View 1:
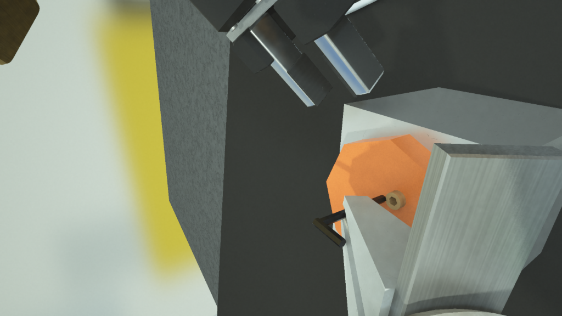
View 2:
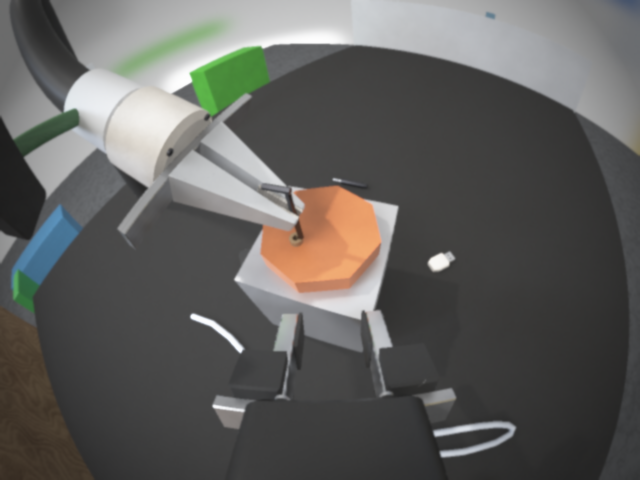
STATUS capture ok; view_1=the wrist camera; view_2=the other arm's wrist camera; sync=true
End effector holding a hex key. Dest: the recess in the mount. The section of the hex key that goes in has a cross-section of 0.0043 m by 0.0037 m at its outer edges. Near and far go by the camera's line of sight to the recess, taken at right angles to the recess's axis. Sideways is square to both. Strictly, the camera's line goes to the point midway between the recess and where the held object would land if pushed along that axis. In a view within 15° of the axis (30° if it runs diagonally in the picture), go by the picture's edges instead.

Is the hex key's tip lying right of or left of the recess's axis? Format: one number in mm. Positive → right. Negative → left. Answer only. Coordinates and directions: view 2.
3.6
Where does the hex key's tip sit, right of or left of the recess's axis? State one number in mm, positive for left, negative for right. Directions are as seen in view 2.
-3.6
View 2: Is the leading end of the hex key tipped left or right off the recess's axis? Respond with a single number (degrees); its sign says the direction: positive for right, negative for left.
1
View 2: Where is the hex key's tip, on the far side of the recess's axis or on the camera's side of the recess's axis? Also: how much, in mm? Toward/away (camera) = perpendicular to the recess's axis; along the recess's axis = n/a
camera's side, 2.7 mm
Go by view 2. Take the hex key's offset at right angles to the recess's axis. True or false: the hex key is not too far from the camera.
True
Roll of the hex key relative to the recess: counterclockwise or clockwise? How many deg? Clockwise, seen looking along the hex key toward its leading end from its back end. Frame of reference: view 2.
Unclear from this view: probably between 25° clockwise and 13° counterclockwise. A closer look or another angle would help.
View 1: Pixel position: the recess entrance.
[392, 201]
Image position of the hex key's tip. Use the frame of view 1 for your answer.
[383, 198]
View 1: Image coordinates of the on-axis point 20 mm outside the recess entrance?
[366, 212]
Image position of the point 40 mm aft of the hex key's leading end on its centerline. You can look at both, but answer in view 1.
[326, 220]
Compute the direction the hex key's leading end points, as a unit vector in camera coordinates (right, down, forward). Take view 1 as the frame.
[0.84, -0.19, 0.51]
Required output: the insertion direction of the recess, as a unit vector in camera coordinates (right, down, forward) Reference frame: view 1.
[0.84, -0.22, 0.50]
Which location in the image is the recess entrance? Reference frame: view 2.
[295, 237]
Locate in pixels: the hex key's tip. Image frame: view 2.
[301, 237]
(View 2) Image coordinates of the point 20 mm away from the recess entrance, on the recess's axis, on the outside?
[289, 219]
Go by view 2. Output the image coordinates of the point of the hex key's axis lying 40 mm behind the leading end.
[288, 196]
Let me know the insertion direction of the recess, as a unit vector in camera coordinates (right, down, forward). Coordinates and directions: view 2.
[0.11, 0.58, 0.81]
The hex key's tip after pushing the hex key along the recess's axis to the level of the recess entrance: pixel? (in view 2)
[301, 239]
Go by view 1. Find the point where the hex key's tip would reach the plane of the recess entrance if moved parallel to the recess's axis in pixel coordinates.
[385, 197]
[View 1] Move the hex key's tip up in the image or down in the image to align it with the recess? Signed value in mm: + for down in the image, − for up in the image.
3.2
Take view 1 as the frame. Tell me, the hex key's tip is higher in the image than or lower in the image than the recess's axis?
higher
